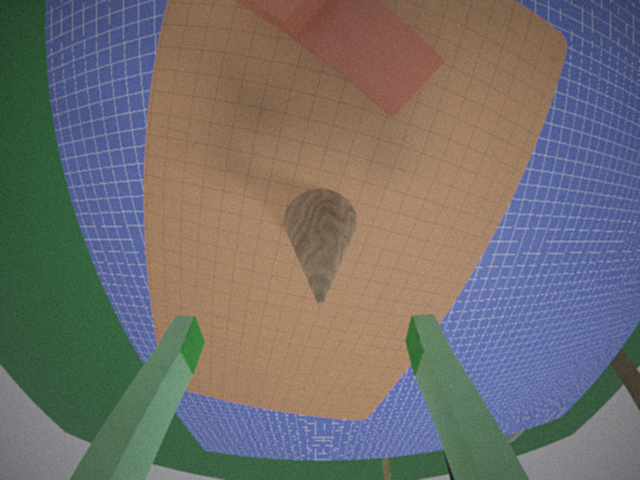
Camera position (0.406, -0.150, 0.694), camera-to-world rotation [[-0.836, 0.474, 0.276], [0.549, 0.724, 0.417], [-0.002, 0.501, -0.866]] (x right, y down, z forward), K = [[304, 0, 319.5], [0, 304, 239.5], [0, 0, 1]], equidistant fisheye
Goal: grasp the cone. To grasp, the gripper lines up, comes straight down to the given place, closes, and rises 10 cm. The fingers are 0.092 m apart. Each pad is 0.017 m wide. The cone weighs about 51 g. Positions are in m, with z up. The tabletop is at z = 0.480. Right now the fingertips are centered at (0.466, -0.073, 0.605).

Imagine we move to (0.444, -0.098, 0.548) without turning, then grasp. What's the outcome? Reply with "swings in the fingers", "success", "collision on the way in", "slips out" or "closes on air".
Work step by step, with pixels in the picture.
Open fingertips: (227, 208) and (399, 205)
Their height above the table: 0.068 m
Way in: clear.
Between the pads: nothing. They close 0.027 m to the side of it.
Answer: closes on air

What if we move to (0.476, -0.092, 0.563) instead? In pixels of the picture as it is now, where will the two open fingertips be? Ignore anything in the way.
(188, 258) and (357, 256)

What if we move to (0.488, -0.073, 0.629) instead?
(157, 382) and (370, 393)

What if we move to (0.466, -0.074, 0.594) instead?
(206, 310) and (401, 309)

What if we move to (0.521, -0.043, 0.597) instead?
(184, 377) and (335, 385)
